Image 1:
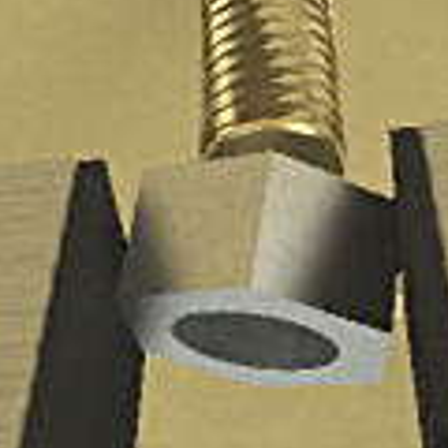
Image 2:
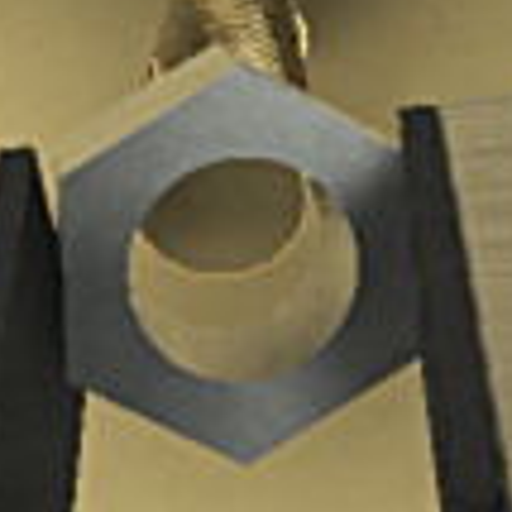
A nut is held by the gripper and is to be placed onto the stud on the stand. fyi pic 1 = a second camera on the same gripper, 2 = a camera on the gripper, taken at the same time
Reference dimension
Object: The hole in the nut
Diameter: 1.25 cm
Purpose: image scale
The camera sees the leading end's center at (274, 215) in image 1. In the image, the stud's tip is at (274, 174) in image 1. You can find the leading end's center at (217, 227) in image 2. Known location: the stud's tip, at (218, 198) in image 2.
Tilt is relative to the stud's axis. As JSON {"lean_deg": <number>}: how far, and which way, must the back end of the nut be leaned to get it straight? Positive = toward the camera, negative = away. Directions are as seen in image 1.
{"lean_deg": 13}
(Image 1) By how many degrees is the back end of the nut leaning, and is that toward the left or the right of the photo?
10°, toward the left.
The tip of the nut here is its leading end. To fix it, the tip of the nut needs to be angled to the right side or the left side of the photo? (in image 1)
It needs to be angled to the left side.
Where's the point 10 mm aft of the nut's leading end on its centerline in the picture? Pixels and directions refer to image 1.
(254, 339)
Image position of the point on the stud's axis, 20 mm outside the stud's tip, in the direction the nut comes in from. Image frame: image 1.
(284, 401)
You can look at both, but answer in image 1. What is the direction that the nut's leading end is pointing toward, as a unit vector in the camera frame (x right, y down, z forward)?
[0.15, -0.88, 0.45]
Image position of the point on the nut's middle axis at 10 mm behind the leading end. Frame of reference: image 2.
(243, 269)
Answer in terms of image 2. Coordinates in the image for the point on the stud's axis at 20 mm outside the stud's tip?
(203, 370)
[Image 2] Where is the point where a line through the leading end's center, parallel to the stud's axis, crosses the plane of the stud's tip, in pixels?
(220, 198)
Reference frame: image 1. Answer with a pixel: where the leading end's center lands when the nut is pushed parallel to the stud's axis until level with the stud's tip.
(272, 175)
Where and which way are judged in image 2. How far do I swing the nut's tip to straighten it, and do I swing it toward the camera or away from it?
14°, toward the camera
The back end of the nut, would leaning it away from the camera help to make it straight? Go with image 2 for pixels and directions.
Yes
